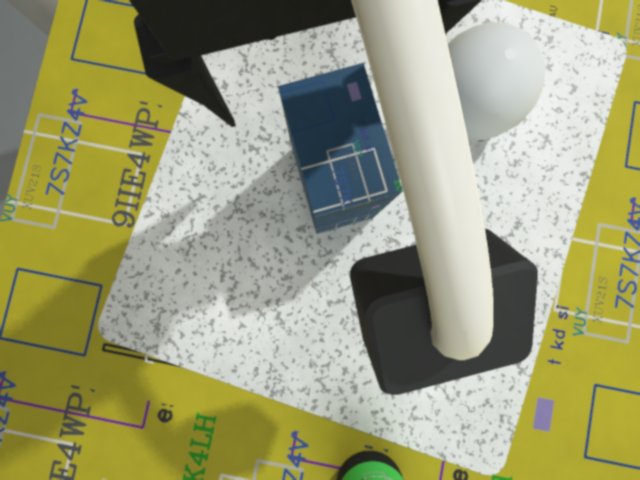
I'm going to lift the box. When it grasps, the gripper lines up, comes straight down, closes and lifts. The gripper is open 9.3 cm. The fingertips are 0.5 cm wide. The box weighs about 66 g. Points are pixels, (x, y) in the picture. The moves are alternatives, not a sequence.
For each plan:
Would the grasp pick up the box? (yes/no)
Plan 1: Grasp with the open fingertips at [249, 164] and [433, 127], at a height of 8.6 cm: yes
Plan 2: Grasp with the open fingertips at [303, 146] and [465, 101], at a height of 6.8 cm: no
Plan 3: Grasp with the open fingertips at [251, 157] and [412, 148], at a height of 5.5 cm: yes
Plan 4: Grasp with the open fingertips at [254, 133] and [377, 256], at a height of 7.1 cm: no
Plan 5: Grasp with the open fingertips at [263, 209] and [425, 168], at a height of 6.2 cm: yes
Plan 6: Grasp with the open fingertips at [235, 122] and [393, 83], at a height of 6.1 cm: yes
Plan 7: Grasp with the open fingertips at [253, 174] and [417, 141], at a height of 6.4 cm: yes
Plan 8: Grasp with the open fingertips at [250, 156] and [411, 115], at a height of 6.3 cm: yes
